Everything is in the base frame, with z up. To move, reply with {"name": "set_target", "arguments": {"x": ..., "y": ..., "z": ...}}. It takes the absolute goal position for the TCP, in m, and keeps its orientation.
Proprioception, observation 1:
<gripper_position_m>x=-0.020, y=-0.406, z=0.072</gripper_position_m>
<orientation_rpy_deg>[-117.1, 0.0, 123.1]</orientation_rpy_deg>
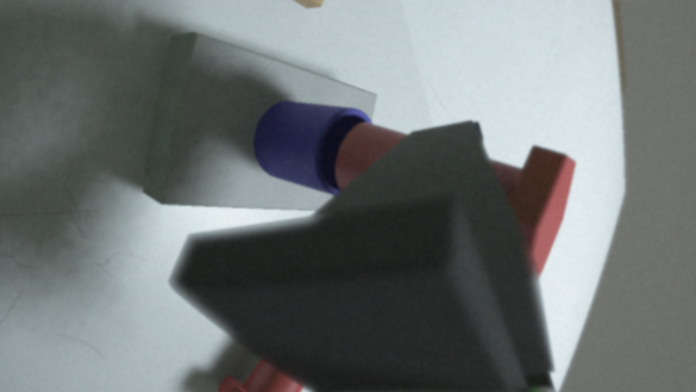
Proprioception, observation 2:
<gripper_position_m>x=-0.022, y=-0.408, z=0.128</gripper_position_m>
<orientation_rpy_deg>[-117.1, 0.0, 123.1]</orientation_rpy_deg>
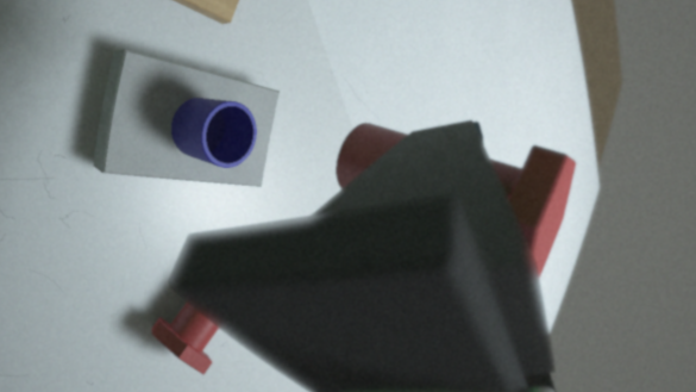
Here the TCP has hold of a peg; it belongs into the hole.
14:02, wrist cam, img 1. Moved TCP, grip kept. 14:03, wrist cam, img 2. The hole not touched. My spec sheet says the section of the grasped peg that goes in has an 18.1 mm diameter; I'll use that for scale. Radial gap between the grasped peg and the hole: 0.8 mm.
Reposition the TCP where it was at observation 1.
{"name": "set_target", "arguments": {"x": -0.020, "y": -0.406, "z": 0.072}}
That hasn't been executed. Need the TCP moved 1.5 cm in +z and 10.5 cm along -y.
{"name": "set_target", "arguments": {"x": -0.022, "y": -0.513, "z": 0.143}}
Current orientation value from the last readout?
[-117.1, 0.0, 123.1]
